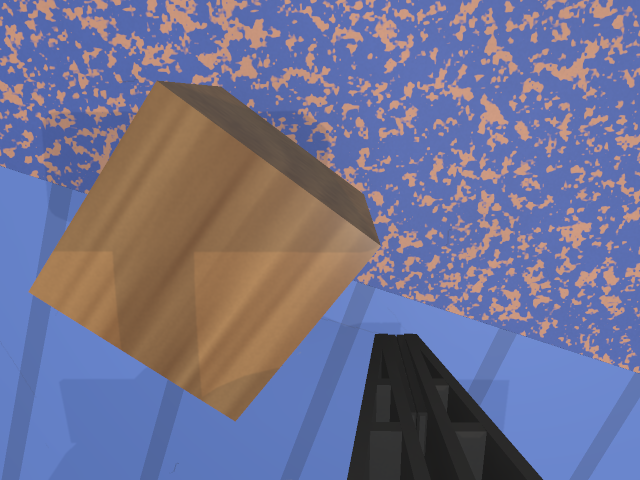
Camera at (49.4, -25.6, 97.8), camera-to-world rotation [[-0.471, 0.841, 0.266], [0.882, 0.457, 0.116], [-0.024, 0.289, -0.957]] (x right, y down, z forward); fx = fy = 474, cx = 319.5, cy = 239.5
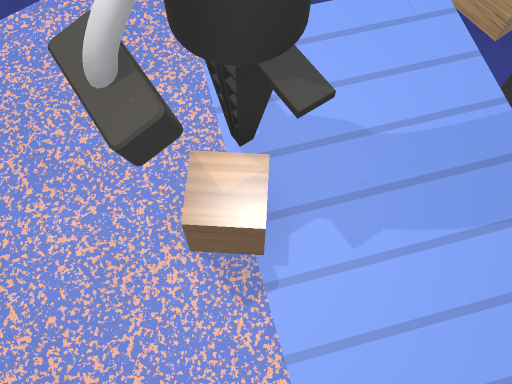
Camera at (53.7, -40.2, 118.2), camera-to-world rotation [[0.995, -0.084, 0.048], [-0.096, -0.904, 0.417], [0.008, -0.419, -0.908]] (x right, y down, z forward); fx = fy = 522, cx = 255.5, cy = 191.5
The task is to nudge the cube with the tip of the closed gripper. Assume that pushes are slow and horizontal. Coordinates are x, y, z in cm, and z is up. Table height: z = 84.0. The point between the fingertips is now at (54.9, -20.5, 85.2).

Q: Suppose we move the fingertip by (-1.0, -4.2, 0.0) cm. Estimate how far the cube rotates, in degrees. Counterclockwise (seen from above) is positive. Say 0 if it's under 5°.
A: 0
